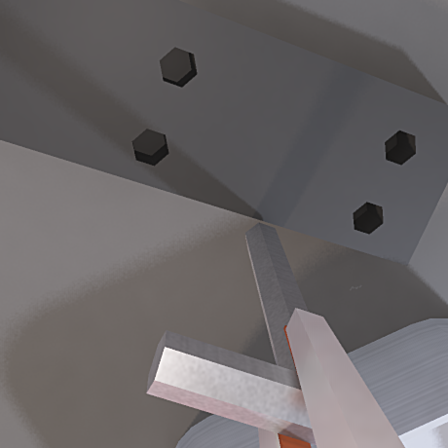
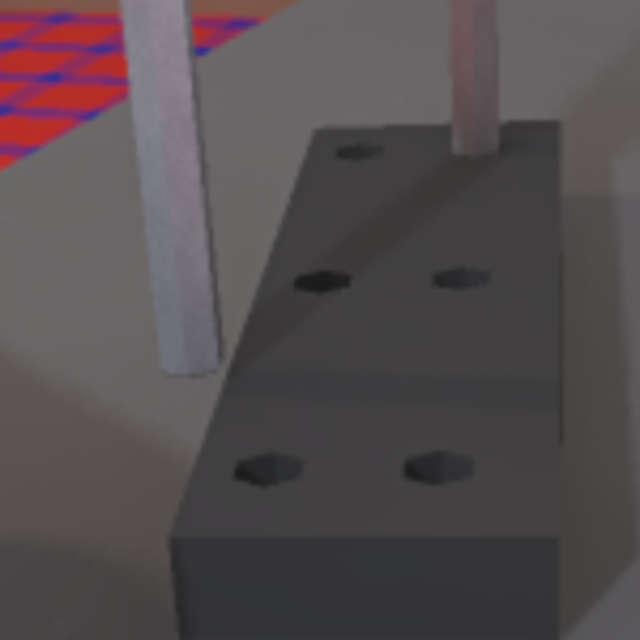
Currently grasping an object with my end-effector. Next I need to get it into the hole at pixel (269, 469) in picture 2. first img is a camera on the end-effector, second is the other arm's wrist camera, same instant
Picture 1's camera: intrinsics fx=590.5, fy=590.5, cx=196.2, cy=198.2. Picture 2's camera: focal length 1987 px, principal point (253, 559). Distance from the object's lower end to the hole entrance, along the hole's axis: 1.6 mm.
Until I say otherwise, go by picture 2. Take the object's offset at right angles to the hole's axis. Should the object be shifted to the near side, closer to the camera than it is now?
Yes
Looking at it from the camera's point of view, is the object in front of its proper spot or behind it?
behind
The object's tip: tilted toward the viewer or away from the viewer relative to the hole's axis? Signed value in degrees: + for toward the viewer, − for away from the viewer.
7
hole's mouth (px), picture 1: (368, 218)
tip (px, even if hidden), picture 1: (261, 237)
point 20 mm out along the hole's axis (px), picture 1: (401, 245)
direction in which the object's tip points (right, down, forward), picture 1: [-0.01, -0.30, 0.96]
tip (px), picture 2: (193, 369)
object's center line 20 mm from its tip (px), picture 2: (178, 224)
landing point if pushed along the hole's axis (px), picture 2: (194, 380)
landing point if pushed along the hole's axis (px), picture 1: (259, 235)
